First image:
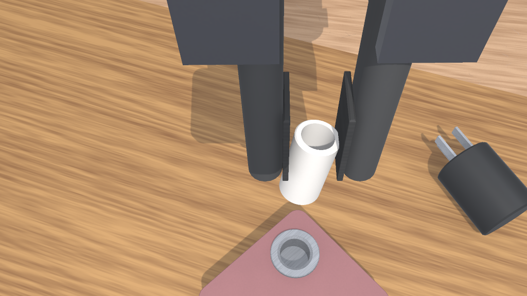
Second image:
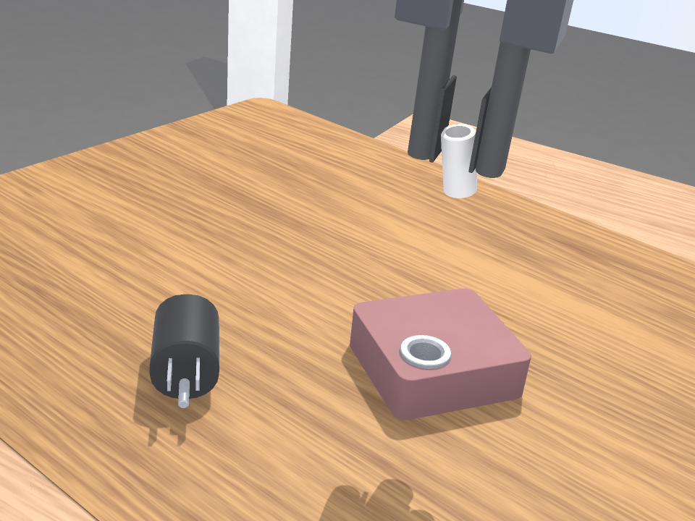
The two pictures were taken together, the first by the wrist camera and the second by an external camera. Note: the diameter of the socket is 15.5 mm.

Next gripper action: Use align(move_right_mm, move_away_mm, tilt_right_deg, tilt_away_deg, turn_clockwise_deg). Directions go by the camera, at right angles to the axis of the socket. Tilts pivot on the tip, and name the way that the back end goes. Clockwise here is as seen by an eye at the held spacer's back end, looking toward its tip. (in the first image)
align(2.8, 3.7, -6, -11, 0)
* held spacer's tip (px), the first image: x=299, y=187
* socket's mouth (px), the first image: x=295, y=252
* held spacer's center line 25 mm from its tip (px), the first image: x=315, y=143
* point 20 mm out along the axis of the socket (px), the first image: x=297, y=239
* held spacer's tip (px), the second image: x=460, y=189
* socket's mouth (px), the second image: x=425, y=349
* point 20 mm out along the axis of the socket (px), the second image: x=431, y=315
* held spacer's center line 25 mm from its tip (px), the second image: x=458, y=138
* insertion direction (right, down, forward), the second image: [-0.08, 0.86, 0.50]
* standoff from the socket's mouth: 85.9 mm
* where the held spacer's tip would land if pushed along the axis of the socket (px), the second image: x=434, y=348
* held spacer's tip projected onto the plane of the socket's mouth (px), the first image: x=288, y=258

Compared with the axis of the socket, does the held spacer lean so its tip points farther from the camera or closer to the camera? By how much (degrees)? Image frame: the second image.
farther, 7°

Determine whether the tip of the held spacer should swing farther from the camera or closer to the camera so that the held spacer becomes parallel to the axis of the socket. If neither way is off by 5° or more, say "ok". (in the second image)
closer
